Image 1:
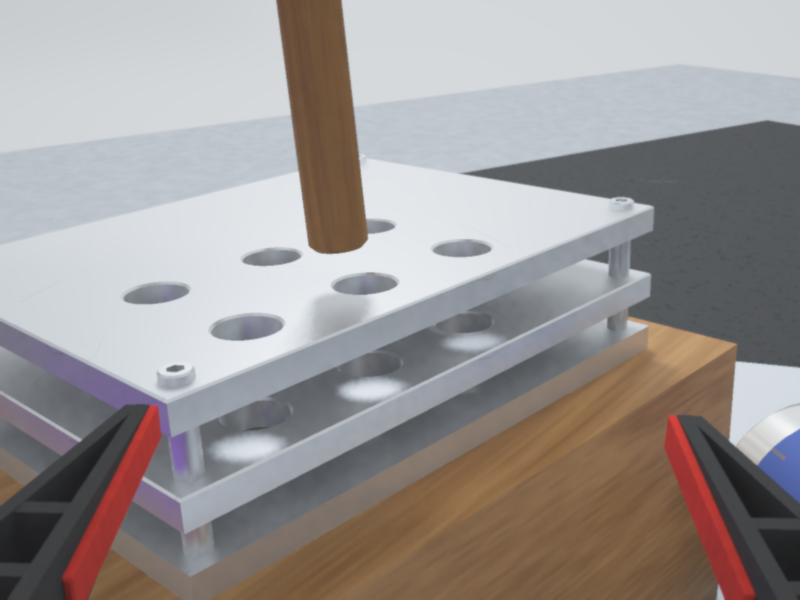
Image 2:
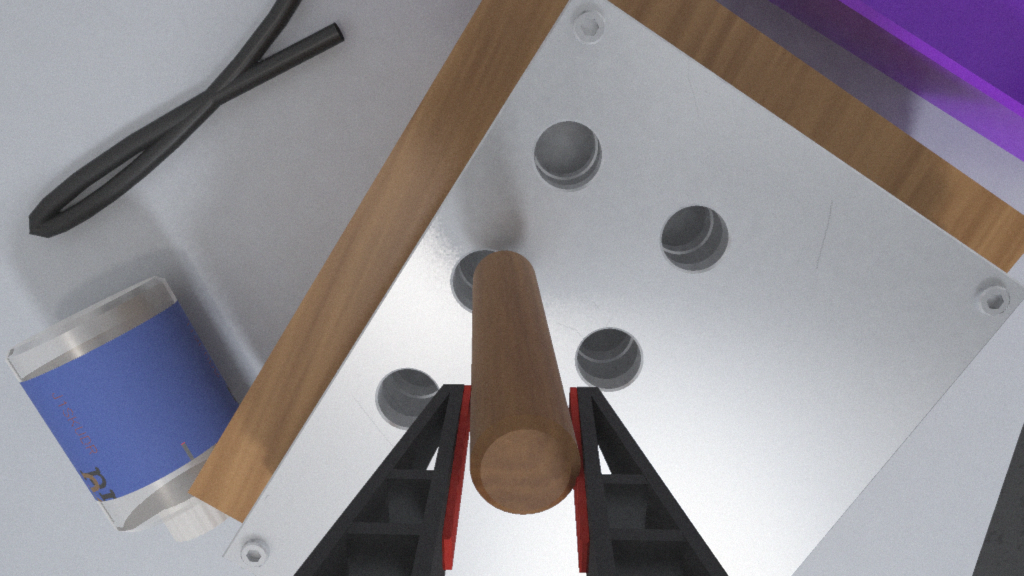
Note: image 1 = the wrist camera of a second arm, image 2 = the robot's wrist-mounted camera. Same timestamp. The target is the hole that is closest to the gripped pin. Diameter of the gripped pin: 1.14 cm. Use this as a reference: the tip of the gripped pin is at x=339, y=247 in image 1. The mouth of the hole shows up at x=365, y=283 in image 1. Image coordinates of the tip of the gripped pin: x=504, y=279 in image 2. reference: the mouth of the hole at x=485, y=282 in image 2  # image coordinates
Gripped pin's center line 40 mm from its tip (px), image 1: x=312, y=28
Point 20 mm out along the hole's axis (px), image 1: x=359, y=181
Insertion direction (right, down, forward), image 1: [0.04, 0.94, 0.34]
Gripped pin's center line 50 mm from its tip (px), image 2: x=516, y=388
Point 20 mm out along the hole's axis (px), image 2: x=478, y=312
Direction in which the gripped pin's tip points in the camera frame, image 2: [-0.04, -0.28, 0.96]
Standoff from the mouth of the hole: 8 mm
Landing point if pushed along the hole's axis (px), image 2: x=505, y=269
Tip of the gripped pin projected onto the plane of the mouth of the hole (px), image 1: x=341, y=287
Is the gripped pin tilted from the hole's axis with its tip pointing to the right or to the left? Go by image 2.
Left
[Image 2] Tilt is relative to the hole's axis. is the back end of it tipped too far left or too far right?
right
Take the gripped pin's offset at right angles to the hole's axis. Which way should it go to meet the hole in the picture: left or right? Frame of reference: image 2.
Left
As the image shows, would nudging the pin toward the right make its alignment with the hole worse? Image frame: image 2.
Yes
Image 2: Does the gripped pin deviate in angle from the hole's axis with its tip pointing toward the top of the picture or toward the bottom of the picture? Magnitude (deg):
Up, 1 degree
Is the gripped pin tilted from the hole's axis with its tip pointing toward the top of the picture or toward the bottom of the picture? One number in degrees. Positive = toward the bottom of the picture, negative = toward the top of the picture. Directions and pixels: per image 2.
-1
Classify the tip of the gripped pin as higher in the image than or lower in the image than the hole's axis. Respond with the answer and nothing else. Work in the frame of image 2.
Higher
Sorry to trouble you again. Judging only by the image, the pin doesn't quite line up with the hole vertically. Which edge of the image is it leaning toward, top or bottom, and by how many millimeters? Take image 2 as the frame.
Top, 3 mm
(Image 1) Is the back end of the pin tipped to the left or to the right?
left
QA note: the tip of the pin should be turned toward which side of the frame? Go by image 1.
Left
